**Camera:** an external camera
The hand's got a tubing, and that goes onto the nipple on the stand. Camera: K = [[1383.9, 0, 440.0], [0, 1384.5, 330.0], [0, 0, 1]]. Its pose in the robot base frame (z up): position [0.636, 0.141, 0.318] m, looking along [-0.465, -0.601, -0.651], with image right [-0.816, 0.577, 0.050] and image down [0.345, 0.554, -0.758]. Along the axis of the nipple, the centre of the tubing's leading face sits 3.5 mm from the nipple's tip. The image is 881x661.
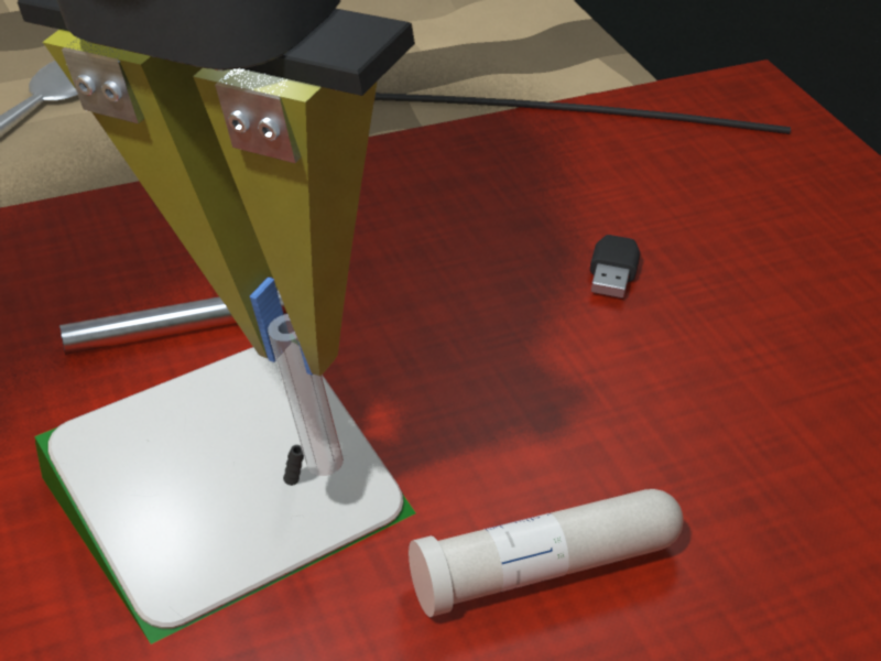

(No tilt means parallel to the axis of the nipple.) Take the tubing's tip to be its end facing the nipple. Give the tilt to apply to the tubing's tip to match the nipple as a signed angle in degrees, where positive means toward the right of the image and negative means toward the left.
-20°

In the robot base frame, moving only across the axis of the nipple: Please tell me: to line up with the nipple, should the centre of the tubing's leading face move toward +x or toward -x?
+x

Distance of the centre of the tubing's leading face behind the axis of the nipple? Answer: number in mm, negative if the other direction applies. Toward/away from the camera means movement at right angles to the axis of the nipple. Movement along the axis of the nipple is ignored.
-4

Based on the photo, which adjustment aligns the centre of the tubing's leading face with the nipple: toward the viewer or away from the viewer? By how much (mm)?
Away, 4 mm

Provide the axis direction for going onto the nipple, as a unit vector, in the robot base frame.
[0.00, -0.25, -0.97]

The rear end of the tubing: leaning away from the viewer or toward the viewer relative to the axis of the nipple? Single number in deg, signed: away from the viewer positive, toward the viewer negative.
8

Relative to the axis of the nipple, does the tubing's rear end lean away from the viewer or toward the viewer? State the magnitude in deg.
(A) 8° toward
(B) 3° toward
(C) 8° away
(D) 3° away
C

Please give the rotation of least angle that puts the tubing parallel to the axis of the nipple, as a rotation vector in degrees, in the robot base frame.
[-19, -9, 2]

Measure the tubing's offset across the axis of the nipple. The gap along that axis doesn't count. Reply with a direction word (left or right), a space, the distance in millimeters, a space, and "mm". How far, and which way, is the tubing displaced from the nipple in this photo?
right 9 mm

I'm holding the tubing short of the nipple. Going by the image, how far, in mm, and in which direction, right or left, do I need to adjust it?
9 mm, left
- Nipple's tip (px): (297,450)
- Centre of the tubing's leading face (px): (325,462)
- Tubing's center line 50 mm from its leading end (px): (290,336)
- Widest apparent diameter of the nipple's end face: 13 px
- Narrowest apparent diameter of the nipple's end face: 11 px
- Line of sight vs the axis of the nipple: 32°
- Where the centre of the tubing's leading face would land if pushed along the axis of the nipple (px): (323,469)
